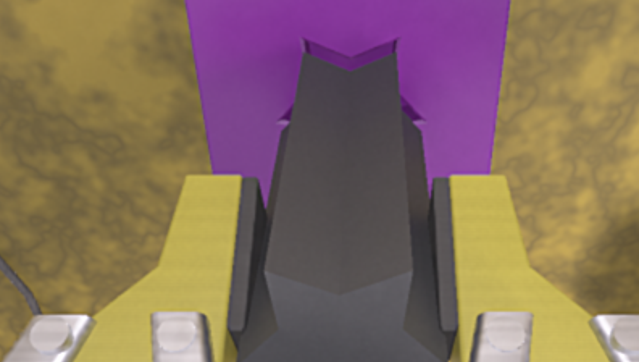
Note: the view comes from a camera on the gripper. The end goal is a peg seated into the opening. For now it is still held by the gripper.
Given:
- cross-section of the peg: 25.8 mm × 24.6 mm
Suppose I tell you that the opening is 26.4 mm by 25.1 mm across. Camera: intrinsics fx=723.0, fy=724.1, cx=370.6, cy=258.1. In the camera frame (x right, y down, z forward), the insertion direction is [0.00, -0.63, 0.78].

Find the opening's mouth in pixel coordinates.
[351, 100]

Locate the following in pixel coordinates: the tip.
[350, 110]

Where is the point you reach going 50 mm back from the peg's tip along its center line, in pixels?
[343, 295]

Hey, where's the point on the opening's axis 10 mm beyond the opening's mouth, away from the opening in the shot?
[350, 126]

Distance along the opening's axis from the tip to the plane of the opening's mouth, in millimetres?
4 mm

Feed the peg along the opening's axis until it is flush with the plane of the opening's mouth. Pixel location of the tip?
[351, 100]

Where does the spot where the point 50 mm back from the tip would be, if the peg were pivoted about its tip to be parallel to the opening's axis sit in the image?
[342, 295]

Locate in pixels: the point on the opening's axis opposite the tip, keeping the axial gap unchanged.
[350, 110]

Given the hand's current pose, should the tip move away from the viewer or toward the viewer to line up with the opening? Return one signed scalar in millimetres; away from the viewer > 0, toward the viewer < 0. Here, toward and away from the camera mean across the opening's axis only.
0
